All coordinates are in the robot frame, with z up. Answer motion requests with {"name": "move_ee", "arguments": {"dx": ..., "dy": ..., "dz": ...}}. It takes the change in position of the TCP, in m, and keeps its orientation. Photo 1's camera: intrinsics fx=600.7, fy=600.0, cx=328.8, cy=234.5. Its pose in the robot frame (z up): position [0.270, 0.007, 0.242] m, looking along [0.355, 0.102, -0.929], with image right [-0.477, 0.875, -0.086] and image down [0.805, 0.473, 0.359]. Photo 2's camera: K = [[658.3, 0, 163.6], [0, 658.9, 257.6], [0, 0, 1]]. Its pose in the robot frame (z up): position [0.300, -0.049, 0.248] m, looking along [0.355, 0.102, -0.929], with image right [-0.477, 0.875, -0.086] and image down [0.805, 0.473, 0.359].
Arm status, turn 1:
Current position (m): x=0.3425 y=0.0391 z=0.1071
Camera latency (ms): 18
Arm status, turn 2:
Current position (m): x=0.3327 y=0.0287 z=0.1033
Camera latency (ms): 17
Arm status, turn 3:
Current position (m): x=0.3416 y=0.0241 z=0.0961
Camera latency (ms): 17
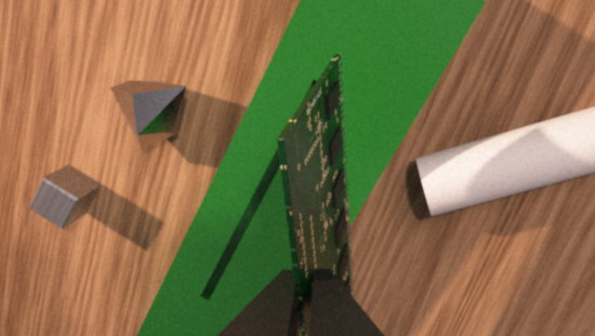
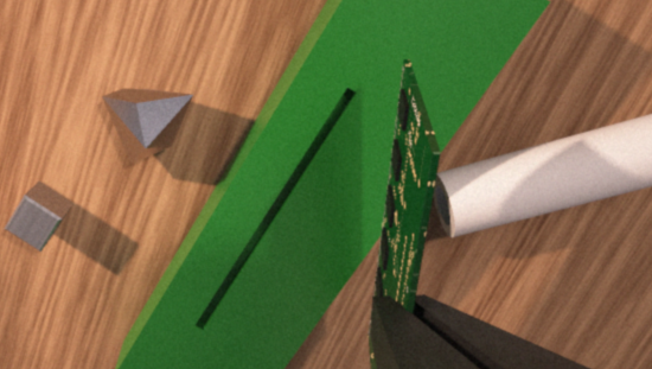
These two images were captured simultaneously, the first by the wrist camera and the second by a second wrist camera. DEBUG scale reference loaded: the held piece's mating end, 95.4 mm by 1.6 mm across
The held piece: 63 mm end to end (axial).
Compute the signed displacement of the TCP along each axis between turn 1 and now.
x=-0.0009 y=-0.0150 z=-0.0110

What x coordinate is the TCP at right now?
0.3416

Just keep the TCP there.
{"name": "move_ee", "arguments": {"dx": 0.0000, "dy": 0.0000, "dz": 0.0000}}

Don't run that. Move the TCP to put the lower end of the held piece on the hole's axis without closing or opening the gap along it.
{"name": "move_ee", "arguments": {"dx": 0.0230, "dy": -0.0265, "dz": 0.0000}}
